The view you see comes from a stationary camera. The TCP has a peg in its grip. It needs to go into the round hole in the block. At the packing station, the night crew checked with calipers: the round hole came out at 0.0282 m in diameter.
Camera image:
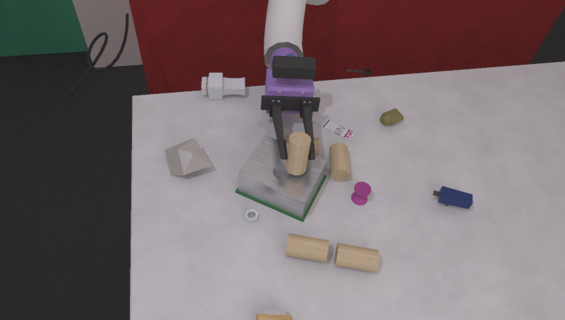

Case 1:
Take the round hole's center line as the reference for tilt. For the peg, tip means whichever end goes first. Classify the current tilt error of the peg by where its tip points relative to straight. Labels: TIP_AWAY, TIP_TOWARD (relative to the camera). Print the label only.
TIP_TOWARD
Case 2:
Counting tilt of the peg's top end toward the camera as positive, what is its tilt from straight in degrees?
-9°
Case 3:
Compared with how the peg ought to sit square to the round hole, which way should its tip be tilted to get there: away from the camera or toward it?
Away from the camera
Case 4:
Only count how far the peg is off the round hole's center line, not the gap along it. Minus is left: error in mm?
16 mm
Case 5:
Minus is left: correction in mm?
-16 mm
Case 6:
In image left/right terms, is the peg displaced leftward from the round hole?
No
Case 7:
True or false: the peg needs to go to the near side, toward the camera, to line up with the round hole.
True
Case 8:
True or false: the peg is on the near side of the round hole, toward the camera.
False
